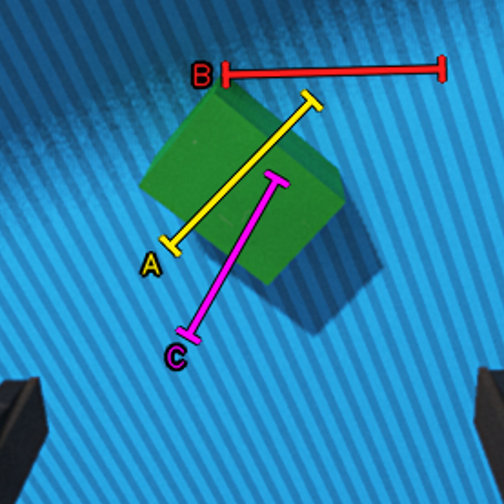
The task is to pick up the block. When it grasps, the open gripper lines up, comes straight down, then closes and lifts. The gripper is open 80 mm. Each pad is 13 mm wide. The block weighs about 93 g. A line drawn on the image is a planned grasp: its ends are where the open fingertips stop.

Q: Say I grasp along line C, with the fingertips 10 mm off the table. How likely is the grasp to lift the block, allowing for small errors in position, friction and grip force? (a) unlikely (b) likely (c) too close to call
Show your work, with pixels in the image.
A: Open fingertips: (188, 335) and (276, 178)
Way in: a finger hits the block at (261, 196).
Answer: a
